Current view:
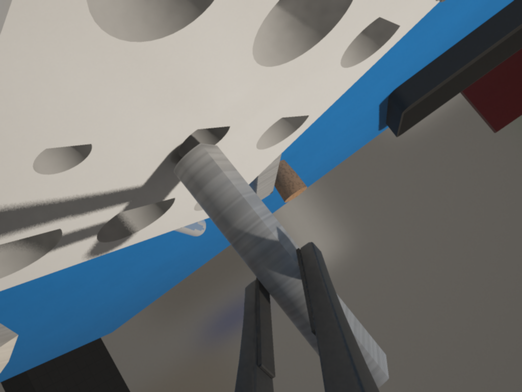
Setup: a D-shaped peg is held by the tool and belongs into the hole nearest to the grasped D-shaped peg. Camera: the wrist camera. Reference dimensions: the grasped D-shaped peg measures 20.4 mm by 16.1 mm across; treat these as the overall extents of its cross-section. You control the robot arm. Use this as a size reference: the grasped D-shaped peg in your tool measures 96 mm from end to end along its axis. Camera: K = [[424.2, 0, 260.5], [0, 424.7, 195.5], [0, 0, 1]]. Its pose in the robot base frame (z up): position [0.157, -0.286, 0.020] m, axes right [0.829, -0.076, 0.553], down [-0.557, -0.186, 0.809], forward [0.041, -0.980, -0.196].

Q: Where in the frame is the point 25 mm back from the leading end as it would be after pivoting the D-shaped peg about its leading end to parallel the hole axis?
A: (235, 212)
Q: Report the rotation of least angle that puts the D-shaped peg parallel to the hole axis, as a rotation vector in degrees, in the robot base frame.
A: [-6, -5, 0]
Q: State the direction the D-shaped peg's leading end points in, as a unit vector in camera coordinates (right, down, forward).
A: [-0.63, -0.77, 0.09]
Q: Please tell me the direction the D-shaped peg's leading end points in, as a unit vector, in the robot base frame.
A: [-0.08, 0.11, -0.99]
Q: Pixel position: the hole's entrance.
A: (204, 139)
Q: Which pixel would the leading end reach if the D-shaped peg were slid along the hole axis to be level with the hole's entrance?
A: (192, 148)
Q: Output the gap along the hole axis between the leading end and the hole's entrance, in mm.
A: 3.1
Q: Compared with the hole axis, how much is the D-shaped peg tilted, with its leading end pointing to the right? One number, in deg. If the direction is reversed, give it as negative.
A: -5
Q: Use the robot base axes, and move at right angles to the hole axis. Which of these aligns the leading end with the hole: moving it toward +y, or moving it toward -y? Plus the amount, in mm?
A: 1.0 mm +y
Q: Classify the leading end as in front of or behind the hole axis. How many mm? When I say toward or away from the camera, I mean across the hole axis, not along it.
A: 1.1 mm behind
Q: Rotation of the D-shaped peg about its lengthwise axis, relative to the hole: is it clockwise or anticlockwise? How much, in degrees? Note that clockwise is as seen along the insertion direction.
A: 21° clockwise
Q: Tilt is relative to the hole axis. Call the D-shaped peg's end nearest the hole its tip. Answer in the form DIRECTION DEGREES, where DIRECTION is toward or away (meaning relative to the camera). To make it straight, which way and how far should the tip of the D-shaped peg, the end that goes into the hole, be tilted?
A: away 6
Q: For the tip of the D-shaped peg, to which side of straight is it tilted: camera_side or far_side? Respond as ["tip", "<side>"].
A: ["tip", "camera_side"]
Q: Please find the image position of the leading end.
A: (197, 155)
